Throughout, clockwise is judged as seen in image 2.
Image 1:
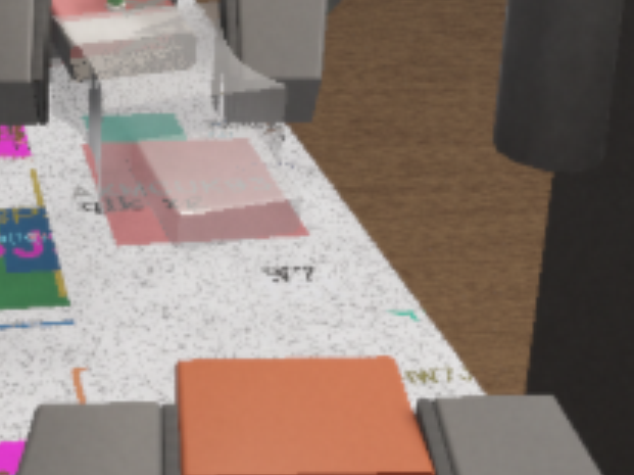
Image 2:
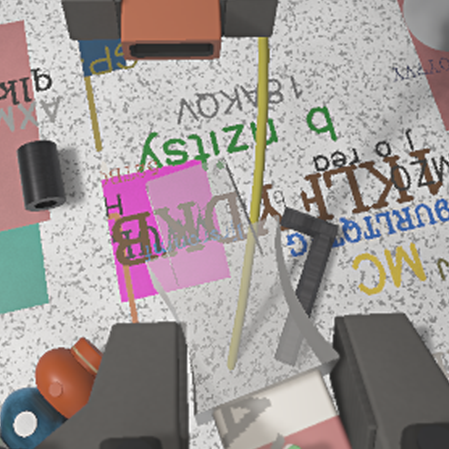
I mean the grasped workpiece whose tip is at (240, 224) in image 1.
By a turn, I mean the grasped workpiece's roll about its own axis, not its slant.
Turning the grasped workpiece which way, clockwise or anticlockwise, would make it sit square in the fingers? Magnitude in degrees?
3 degrees clockwise
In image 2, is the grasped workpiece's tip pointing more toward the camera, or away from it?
Away
